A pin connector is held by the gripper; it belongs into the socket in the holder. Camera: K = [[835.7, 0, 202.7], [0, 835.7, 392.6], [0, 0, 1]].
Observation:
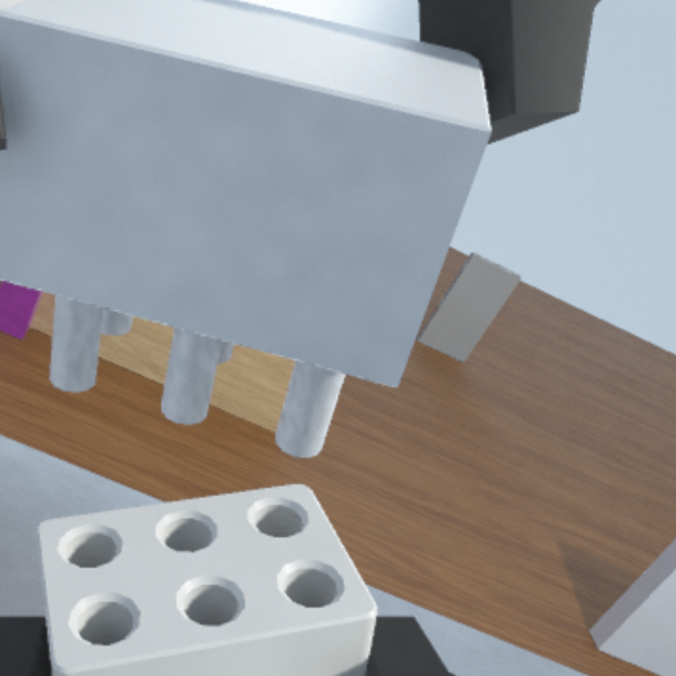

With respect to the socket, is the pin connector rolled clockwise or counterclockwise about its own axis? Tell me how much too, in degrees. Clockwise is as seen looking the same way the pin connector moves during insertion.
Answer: clockwise, 28°
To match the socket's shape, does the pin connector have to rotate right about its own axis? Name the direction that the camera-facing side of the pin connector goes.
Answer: yes
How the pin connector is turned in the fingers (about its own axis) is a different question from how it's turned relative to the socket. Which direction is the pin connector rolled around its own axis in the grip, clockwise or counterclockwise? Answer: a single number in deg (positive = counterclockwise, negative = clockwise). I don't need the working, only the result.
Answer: -28
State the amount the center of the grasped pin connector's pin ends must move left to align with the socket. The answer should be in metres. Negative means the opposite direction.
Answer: -0.0004
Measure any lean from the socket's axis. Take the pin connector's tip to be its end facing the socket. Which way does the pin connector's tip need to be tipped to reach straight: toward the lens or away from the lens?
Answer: Toward the lens, by 3°.
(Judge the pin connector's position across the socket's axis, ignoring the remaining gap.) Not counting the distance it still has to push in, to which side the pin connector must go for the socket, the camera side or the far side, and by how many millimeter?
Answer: To the camera side, 3.6 mm.
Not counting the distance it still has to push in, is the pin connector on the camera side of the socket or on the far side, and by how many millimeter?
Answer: On the far side, 3.6 mm.
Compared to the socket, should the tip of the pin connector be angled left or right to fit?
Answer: Right.
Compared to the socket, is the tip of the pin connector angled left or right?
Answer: Left.
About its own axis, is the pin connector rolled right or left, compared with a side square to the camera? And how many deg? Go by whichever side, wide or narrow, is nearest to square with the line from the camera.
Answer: left, 8°
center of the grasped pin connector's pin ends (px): (198, 379)
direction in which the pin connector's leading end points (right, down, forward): [-0.16, 0.80, 0.57]
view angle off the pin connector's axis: 56°
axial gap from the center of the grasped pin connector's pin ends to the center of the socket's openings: 0.0234 m
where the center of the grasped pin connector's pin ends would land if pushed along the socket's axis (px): (195, 542)
